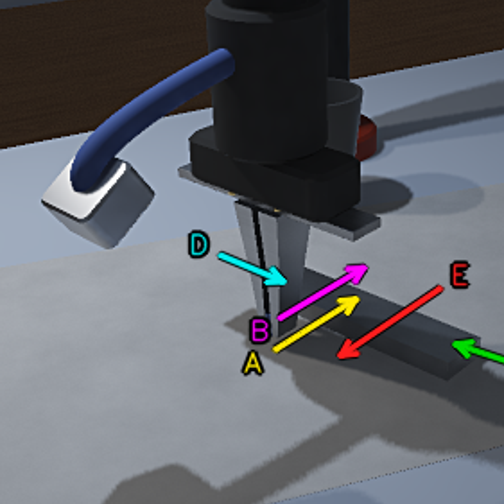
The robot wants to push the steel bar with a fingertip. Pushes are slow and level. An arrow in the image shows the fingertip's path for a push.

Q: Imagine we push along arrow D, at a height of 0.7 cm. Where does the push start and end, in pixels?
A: From (220, 255) to (282, 281)

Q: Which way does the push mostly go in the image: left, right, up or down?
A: right

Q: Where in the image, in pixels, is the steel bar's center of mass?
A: (363, 316)

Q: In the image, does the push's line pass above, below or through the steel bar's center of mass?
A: Through it

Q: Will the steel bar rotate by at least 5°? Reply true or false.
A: false
